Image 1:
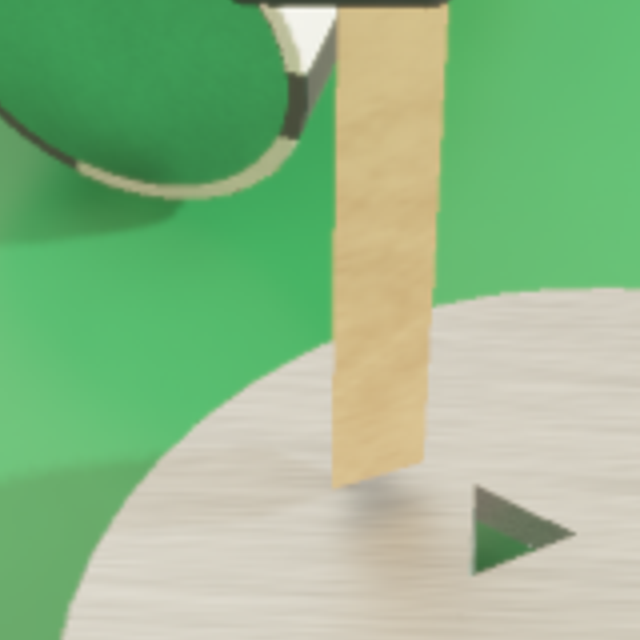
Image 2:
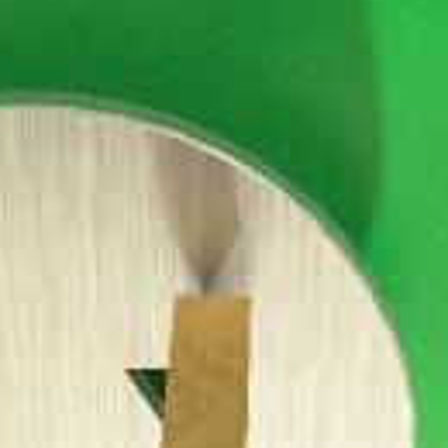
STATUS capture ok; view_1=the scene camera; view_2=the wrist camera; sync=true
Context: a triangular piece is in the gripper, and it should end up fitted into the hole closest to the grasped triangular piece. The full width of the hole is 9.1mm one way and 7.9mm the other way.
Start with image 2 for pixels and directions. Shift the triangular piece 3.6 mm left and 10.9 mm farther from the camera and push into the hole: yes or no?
No. Tilt the triangular piece's back end 5° closer to the camera, pivoting on its tip. Then make that move, and slide it straight in.
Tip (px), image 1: x=365, y=455
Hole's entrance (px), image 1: x=507, y=531
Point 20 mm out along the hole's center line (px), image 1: x=497, y=333
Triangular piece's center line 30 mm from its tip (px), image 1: x=374, y=135
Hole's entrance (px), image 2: x=168, y=391
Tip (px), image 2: x=212, y=313
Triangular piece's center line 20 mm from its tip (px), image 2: x=204, y=442
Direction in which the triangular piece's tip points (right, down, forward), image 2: [0.05, -0.65, 0.76]
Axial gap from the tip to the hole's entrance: 2.5 mm
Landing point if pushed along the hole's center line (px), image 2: x=213, y=301
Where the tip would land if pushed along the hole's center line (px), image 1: x=368, y=478
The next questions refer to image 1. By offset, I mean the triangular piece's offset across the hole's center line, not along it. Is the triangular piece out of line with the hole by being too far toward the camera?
No
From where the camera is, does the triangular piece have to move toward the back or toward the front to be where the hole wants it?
front
